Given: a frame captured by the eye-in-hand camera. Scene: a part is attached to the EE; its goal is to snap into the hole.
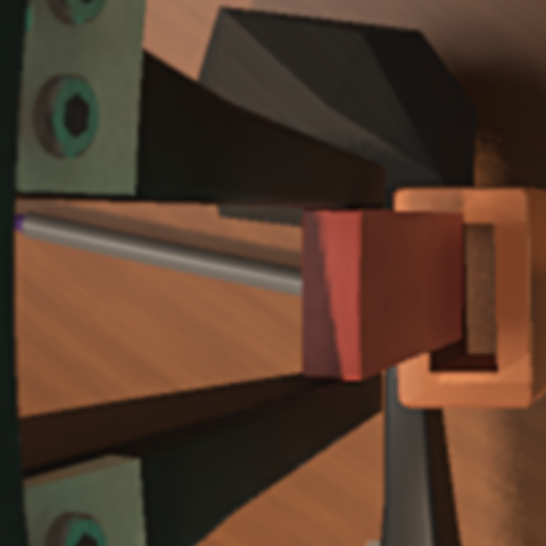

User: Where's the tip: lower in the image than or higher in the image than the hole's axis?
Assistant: higher

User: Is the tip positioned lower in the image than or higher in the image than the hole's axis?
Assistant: higher

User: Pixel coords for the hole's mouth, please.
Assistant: (461, 298)

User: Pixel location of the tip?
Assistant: (440, 274)

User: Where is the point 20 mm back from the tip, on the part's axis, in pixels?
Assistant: (400, 281)

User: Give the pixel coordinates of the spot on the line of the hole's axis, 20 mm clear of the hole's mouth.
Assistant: (423, 308)

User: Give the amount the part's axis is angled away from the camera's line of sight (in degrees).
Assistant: 14

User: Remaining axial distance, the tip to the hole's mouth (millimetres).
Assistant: Hard to tell when looking along the axis: probably 0 to 10 mm. A side view would settle it.

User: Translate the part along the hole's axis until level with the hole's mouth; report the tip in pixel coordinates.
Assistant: (440, 274)
